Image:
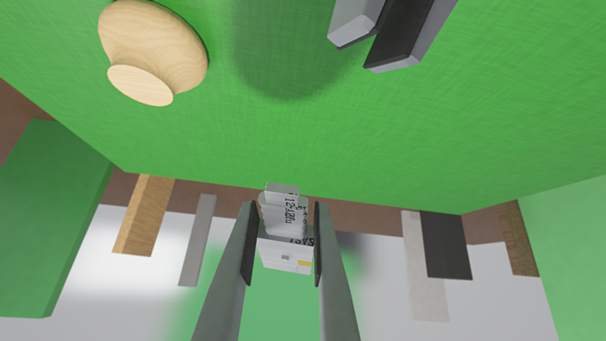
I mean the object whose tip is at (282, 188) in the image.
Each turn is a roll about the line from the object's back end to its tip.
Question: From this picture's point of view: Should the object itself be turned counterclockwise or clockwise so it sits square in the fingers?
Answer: counterclockwise
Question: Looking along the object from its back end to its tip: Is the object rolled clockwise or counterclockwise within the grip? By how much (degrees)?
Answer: counterclockwise, 9 degrees
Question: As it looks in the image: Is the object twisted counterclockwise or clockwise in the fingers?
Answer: clockwise
